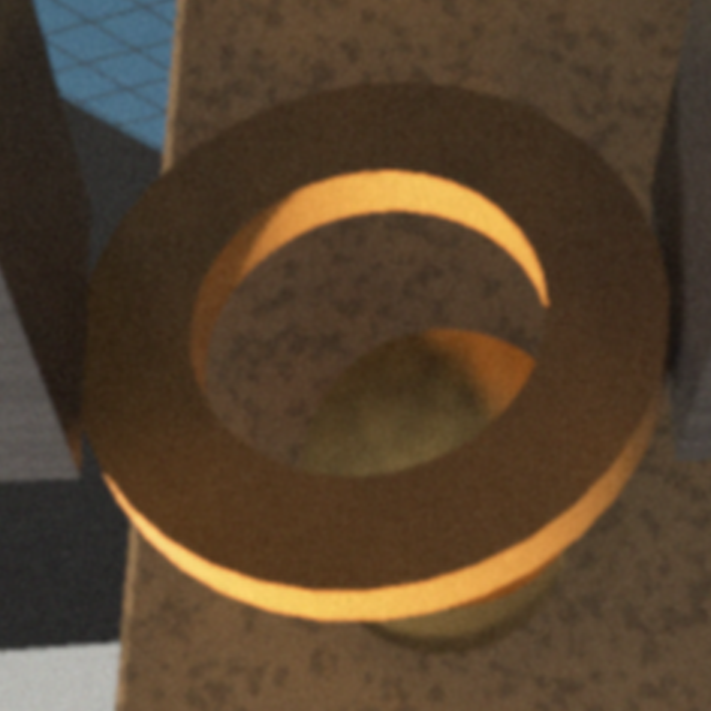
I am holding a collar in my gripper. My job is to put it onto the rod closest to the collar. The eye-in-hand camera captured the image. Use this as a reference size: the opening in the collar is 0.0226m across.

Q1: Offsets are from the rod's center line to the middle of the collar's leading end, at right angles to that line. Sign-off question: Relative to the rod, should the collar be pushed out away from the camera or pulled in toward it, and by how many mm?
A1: In toward the camera, 4.5 mm
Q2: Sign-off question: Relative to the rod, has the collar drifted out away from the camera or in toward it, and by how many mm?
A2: Out away from the camera, 4.5 mm
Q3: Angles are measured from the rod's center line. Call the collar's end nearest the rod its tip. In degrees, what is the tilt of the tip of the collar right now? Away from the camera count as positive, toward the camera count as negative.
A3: -14°
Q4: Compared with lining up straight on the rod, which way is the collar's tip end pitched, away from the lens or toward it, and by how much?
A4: Toward the lens, 14°
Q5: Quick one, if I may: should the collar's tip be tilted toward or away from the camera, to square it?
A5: Away
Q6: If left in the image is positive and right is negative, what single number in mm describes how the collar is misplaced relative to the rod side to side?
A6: +4.6 mm
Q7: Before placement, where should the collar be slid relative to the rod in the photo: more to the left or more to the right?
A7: It should be slid more to the right.
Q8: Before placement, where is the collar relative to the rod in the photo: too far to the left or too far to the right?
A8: It's too far to the left.
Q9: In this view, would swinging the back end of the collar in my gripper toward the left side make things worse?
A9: Yes
